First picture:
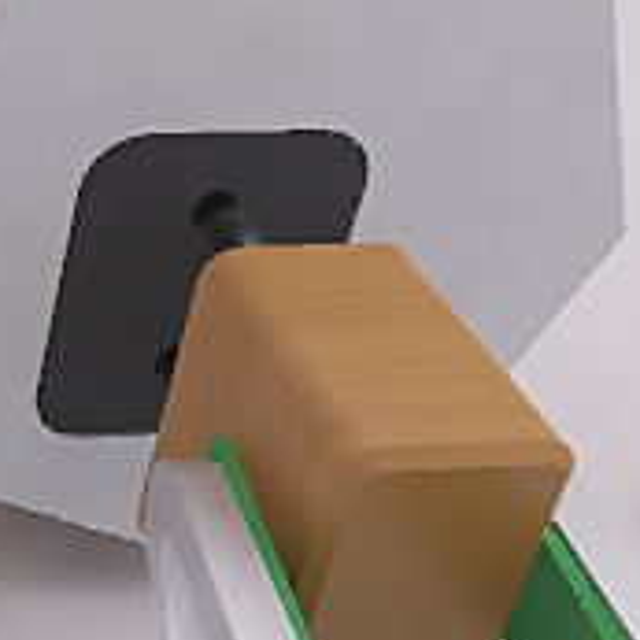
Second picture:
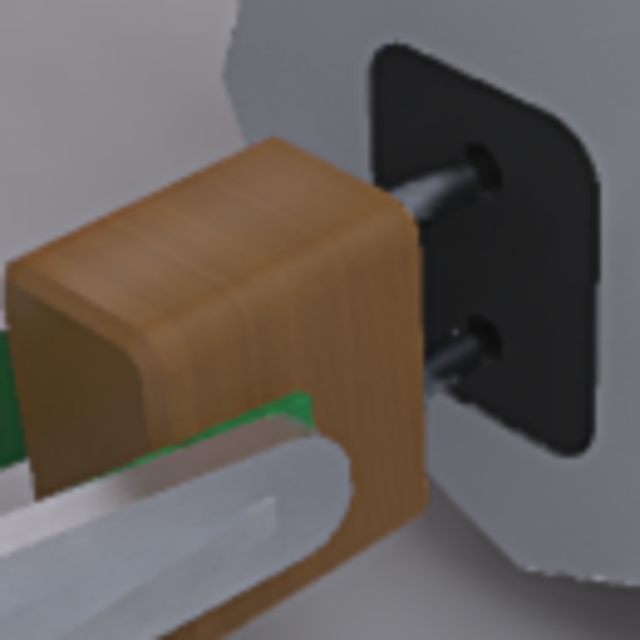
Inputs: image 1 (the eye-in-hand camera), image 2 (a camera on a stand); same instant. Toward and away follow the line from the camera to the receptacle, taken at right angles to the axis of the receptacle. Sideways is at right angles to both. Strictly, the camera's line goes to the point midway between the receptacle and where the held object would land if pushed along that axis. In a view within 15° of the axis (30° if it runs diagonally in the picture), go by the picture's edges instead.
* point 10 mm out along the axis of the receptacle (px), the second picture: (408, 297)
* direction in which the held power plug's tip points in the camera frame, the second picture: [0.65, -0.50, 0.58]
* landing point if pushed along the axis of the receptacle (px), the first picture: (197, 291)
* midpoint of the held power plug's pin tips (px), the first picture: (204, 302)
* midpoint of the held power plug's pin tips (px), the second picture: (468, 265)
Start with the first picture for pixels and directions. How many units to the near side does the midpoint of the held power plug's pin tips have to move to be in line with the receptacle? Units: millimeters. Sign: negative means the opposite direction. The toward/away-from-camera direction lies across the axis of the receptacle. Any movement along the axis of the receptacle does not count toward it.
0.1
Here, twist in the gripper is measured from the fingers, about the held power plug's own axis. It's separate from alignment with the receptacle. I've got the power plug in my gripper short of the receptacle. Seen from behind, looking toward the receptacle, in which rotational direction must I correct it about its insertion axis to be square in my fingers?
Counter-clockwise
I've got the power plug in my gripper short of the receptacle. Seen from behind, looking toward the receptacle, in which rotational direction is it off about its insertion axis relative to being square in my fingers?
Clockwise
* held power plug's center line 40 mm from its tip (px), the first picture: (376, 565)
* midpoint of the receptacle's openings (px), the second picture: (481, 256)
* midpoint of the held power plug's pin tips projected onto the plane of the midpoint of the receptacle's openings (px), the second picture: (482, 257)
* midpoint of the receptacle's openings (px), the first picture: (197, 291)
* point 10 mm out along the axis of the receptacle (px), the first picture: (233, 347)
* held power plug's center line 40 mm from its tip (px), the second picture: (149, 441)
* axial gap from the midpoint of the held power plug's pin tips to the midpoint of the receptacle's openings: 2.0 mm
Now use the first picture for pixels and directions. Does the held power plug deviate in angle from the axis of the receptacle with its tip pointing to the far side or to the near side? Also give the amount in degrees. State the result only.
0°
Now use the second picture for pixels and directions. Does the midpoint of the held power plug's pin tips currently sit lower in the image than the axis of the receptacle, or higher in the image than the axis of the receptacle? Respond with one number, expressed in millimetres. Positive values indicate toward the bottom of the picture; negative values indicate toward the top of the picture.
0.1
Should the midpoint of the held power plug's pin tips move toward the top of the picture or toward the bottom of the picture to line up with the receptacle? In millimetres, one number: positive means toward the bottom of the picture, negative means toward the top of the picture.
-0.1
